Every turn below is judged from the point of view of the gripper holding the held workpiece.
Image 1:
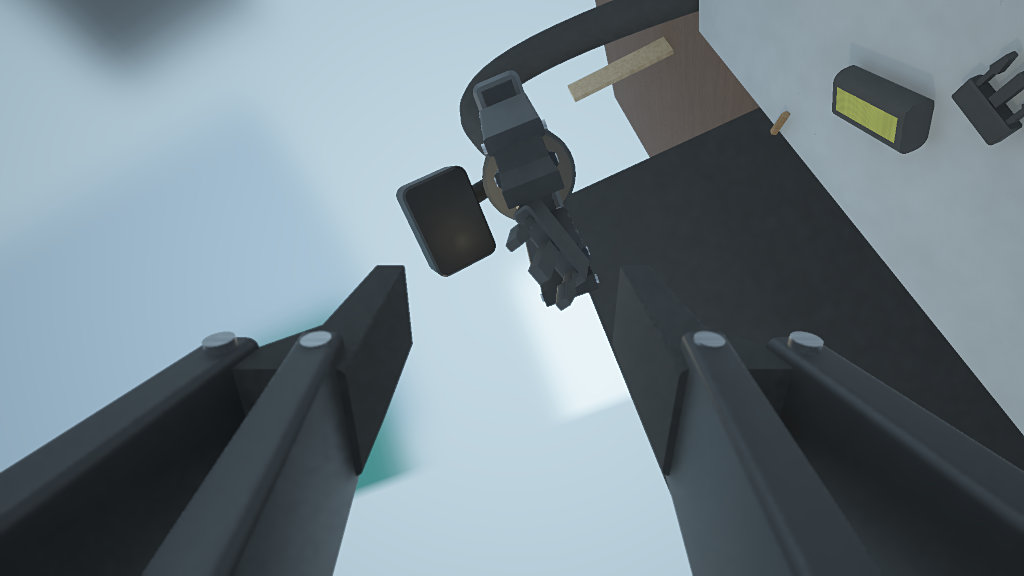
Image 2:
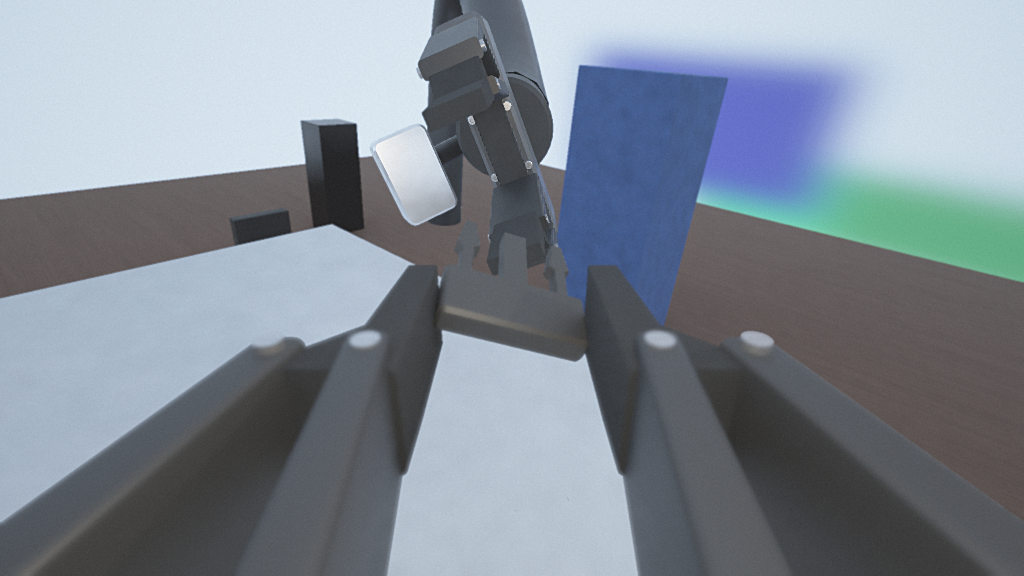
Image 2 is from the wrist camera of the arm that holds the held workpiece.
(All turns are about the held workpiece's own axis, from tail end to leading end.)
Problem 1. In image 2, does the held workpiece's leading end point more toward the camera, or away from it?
Away

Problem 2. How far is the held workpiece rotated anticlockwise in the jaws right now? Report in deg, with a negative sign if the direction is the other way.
-19

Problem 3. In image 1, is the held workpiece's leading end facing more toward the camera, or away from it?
Toward
